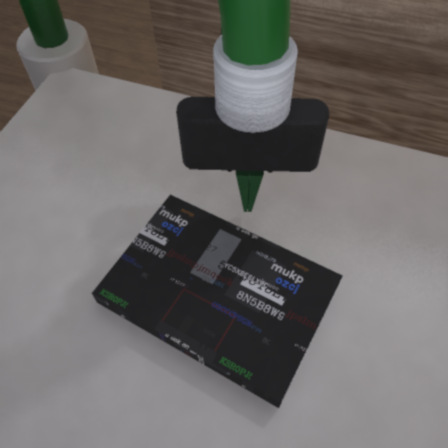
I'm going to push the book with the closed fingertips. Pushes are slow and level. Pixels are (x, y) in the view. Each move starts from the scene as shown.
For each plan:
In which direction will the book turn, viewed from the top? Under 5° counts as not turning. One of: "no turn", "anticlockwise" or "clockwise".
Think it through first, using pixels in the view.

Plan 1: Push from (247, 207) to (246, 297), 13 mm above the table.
Center of mass: (218, 289)
Looking along the push, its line passes 25 mm left of the center of mass.
Pushing on the left turns it clockwise.
Answer: clockwise

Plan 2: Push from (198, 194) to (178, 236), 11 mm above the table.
Center of mass: (218, 289)
Looking along the push, its line passes 53 mm right of the center of mass.
Pushing on the right turns it counterclockwise.
Answer: anticlockwise

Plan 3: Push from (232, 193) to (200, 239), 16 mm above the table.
Center of mass: (218, 289)
Looking along the push, its line passes 38 mm right of the center of mass.
Pushing on the right turns it counterclockwise.
Answer: anticlockwise

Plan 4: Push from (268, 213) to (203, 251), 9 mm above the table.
Center of mass: (218, 289)
Looking along the push, its line passes 40 mm right of the center of mass.
Pushing on the right turns it counterclockwise.
Answer: anticlockwise

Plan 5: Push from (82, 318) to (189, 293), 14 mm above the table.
Center of mass: (218, 289)
The line of the push goes through the center of mass.
The fingertip meets that side 46° from head-on, so it slides along it, and the force ends up left of the center of mass.
That turns it clockwise.
Answer: clockwise

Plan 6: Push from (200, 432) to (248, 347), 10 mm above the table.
Center of mass: (218, 289)
Looking along the push, its line passes 47 mm right of the center of mass.
Pushing on the right turns it counterclockwise.
Answer: anticlockwise

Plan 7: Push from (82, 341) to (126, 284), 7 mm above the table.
Center of mass: (218, 289)
Looking along the push, its line passes 75 mm left of the center of mass.
Pushing on the left turns it clockwise.
Answer: clockwise

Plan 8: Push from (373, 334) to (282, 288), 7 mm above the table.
Center of mass: (218, 289)
Looking along the push, its line passes 30 mm right of the center of mass.
Pushing on the right turns it counterclockwise.
Answer: anticlockwise
